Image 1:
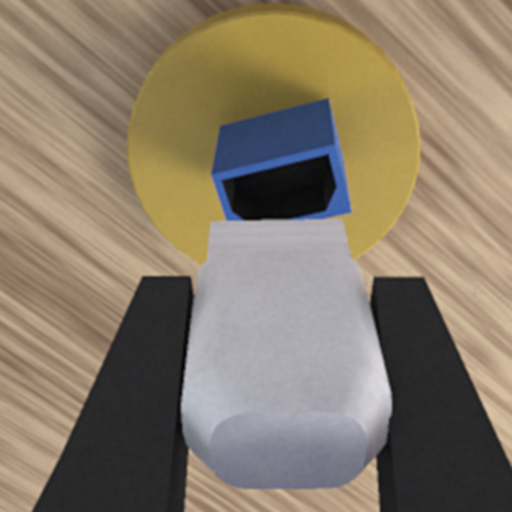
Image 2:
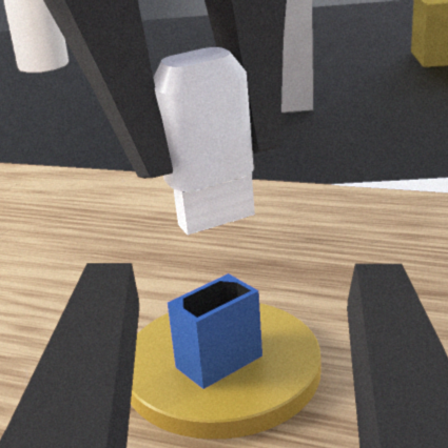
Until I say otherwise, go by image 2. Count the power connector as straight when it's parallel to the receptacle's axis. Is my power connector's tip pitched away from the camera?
Yes.
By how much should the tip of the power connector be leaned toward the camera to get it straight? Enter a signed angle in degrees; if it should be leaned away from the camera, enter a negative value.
2°
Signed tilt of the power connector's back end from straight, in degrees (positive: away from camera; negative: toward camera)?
-2°
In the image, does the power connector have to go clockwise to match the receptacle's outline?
No.
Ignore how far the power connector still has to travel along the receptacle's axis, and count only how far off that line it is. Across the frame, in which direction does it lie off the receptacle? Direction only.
right
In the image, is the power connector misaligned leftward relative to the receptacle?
No
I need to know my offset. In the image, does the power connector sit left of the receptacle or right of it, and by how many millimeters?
Right of it, 2.5 mm
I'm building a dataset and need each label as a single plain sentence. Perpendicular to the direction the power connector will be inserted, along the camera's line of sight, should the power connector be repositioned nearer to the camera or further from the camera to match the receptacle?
It should be repositioned further from the camera.
